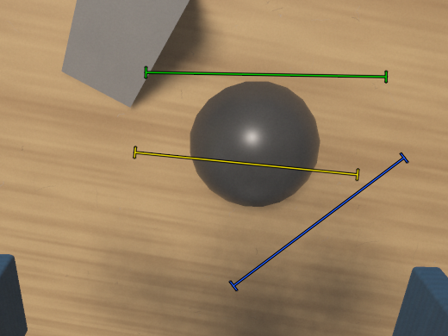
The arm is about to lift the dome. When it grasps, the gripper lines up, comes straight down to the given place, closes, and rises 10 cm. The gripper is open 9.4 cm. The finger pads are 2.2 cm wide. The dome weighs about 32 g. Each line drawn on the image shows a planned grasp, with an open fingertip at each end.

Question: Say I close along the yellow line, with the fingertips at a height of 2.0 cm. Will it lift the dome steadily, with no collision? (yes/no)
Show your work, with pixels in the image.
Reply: Open fingertips: (135, 152) and (357, 174)
Way in: clear.
The fingers overlap it by 0.9 cm from their tips.
They meet a corner or a slope.
That's too steep for friction to hold.
Answer: no
